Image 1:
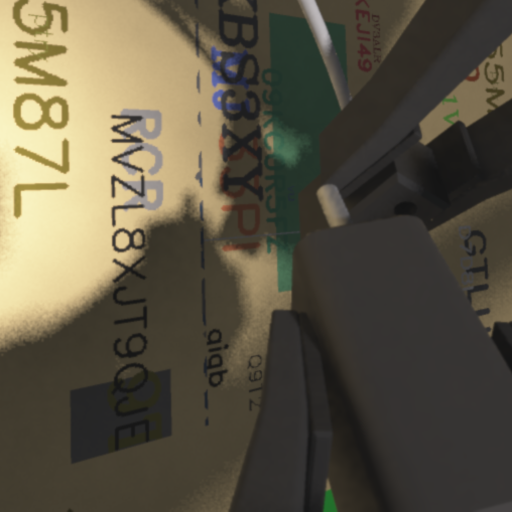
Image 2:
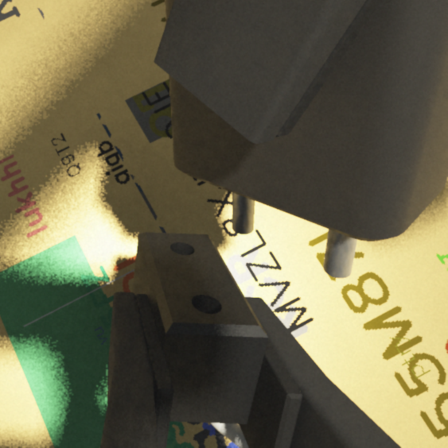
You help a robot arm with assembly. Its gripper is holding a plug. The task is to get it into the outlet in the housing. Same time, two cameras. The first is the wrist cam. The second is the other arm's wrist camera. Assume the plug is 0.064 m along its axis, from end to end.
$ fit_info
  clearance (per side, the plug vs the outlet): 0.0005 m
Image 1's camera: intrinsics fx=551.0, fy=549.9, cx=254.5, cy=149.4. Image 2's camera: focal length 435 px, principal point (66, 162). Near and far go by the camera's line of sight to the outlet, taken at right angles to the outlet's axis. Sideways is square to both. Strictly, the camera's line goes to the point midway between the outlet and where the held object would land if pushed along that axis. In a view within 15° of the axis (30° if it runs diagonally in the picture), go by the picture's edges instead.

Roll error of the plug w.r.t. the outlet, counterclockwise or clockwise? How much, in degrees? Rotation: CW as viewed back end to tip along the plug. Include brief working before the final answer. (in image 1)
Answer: Across its tip, its midline runs from (314, 222) to (332, 219)
Matched to the outlet, that would run from (316, 218) to (330, 223)
So it's rolled about 37° counterclockwise
Answer: 37 degrees counterclockwise

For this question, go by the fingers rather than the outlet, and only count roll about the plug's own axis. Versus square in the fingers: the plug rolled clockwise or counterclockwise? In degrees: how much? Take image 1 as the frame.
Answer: 4 degrees counterclockwise

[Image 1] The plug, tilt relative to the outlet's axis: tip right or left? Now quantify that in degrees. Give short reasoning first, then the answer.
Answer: Tip at (323, 221)
50 mm back along its center line: (421, 461)
If it were straight, that would be at (346, 466)
The difference has a component of 75.1 px right
At about 6.73 px/mm, that's 75.1 / 6.73 = 11.2 mm
Its back end leans asin(11.2 / 50) = 13° that way, so its tip points left
Answer: 13 degrees left

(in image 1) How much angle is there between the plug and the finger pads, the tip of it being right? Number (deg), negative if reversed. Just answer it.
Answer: -13

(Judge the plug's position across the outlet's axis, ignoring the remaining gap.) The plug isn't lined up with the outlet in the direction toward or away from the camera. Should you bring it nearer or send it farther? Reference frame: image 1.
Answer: Farther
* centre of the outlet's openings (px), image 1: (376, 231)
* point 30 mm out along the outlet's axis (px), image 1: (397, 344)
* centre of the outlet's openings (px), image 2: (193, 273)
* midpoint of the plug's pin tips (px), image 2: (285, 249)
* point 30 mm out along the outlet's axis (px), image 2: (216, 133)
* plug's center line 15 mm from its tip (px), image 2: (291, 185)
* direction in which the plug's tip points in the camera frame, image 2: [0.16, 0.87, 0.46]
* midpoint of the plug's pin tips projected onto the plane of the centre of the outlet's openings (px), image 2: (278, 277)
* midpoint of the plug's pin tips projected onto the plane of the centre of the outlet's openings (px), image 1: (321, 199)

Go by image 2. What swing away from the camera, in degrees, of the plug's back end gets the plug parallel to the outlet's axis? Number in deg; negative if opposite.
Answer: +11

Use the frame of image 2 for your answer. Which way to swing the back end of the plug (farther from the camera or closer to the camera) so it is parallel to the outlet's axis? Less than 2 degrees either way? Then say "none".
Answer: farther

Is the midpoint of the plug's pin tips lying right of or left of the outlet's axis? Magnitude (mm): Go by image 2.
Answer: 15.9 mm right

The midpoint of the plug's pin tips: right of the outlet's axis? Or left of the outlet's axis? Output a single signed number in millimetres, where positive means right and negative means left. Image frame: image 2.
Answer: +15.9
